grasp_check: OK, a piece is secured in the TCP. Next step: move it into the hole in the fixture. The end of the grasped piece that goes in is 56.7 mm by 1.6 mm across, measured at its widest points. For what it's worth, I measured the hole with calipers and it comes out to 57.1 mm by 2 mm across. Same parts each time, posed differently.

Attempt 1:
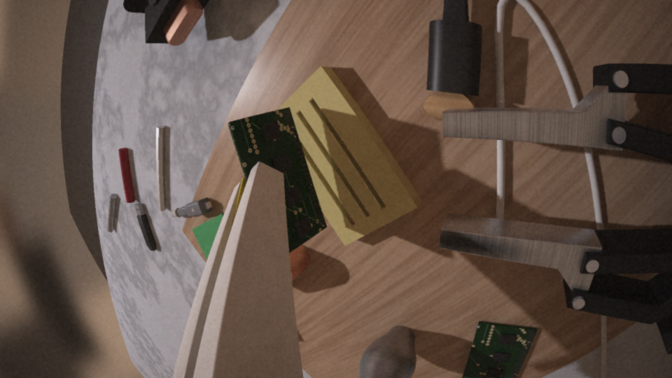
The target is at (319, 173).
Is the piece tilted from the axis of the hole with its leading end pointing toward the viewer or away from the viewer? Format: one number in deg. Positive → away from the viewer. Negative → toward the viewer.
-11
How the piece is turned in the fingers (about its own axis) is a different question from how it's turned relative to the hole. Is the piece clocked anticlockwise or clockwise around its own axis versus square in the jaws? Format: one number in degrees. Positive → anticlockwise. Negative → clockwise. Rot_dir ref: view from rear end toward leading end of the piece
-22

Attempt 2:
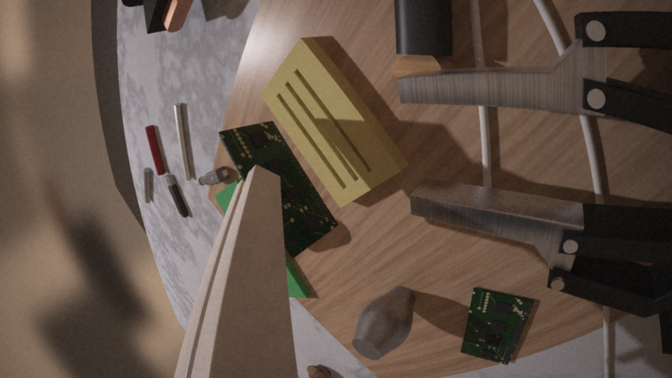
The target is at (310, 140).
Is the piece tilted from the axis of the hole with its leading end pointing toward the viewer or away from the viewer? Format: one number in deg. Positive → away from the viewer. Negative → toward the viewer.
+8
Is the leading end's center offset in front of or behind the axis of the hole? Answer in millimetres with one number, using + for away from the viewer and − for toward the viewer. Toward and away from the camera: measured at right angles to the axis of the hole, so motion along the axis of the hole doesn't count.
-0.6
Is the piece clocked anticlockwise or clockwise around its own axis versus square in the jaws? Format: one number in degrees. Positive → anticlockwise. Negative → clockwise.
0

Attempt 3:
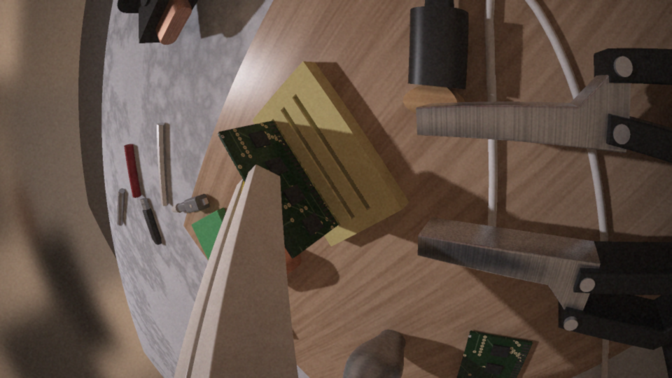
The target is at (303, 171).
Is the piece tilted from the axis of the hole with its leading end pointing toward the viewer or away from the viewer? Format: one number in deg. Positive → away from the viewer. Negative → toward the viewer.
0
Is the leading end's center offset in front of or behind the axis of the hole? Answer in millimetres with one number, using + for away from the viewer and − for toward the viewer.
0.0
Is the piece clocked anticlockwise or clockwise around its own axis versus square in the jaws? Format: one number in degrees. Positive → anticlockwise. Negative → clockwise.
0

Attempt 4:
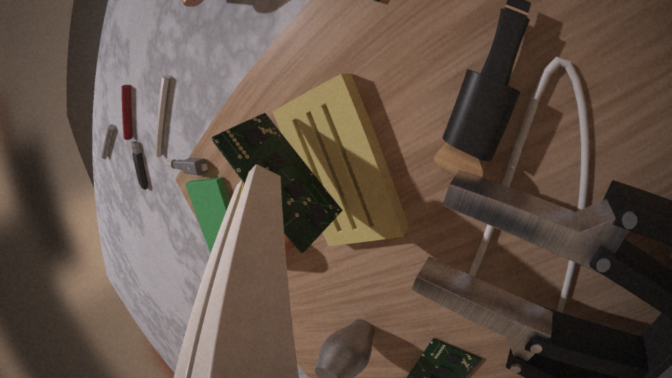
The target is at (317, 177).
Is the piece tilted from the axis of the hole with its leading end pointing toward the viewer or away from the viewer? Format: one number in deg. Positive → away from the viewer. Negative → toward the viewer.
-3
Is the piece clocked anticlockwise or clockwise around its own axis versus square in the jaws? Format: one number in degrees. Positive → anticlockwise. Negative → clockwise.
0
